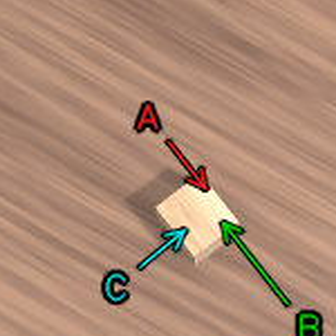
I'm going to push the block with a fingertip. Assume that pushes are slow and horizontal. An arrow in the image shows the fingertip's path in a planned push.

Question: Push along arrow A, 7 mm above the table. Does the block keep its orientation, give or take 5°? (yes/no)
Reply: no
